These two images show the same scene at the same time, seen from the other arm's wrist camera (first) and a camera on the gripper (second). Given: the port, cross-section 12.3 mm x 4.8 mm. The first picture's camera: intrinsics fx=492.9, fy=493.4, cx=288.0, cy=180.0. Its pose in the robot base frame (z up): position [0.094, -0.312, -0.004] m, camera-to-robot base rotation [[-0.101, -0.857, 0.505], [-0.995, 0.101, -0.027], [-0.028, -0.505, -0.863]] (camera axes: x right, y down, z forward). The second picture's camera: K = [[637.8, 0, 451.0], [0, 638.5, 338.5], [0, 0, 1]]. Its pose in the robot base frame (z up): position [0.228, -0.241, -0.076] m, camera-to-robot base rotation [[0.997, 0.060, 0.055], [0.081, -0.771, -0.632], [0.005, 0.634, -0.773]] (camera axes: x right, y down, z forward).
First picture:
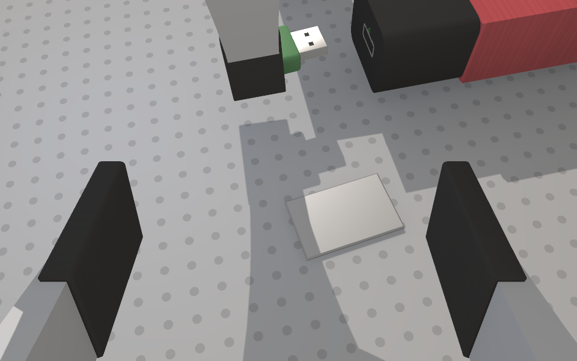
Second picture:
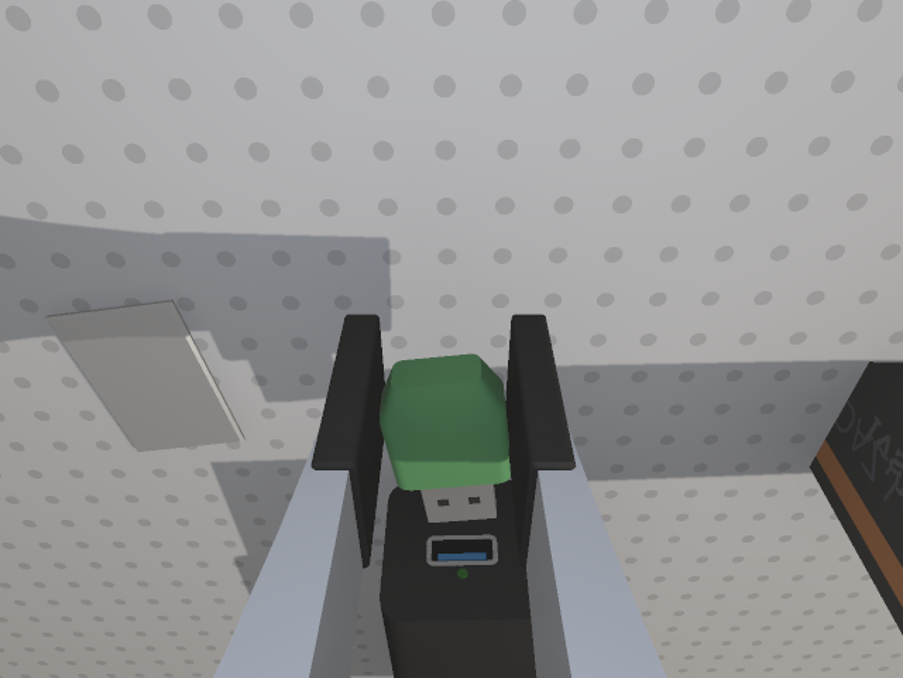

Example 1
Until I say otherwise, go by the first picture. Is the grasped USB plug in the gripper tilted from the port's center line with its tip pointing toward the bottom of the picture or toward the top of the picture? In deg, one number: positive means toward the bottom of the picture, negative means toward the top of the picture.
-4
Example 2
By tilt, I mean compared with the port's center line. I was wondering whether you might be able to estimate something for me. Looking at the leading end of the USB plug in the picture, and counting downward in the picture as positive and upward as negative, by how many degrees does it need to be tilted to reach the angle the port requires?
+4°
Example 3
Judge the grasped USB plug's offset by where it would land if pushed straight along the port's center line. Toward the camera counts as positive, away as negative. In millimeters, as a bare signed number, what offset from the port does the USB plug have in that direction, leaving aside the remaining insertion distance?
2.8
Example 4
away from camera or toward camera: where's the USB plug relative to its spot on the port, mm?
toward camera, 2.8 mm
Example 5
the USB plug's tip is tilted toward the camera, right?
no
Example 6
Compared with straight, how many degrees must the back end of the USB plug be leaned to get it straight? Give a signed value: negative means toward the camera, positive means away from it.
+4°
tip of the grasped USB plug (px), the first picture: [322, 39]
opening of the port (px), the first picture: [368, 40]
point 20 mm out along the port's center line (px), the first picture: [320, 48]
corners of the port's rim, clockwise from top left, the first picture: [364, 25], [373, 46], [372, 55], [363, 34]
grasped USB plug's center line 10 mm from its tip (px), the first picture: [298, 46]
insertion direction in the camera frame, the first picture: [0.98, -0.19, 0.08]
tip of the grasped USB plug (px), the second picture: [462, 510]
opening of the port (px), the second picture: [462, 550]
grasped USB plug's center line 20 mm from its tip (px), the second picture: [448, 434]
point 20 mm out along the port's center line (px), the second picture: [460, 487]
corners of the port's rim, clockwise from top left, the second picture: [431, 540], [492, 539], [493, 560], [431, 561]
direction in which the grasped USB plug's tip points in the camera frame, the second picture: [0.12, 0.77, 0.63]
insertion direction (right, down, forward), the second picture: [0.02, 0.77, 0.63]
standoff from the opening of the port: 19.1 mm
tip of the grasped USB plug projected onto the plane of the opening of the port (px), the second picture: [463, 569]
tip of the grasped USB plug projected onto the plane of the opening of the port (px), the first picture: [369, 31]
